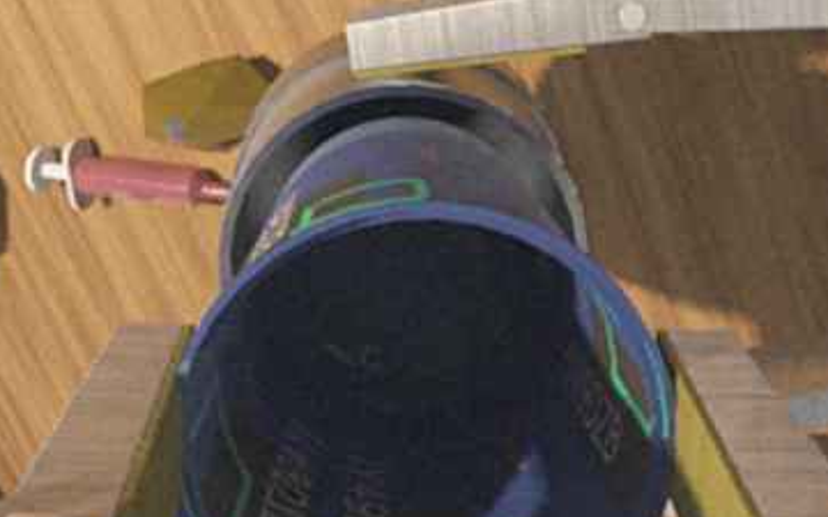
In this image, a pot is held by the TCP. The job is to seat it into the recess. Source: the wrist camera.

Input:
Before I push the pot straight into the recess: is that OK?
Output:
Yes. It's lined up and straight, so slide it straight in.
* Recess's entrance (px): (403, 263)
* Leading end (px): (405, 250)
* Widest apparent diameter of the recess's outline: 347 px
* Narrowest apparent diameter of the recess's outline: 326 px
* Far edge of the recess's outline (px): (413, 423)
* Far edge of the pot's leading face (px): (412, 378)
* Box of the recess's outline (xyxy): [230, 95, 575, 422]
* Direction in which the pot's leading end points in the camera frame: [-0.02, -0.17, 0.99]
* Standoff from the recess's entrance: 1.0 mm
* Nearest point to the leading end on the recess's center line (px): (404, 265)
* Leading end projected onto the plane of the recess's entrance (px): (404, 248)
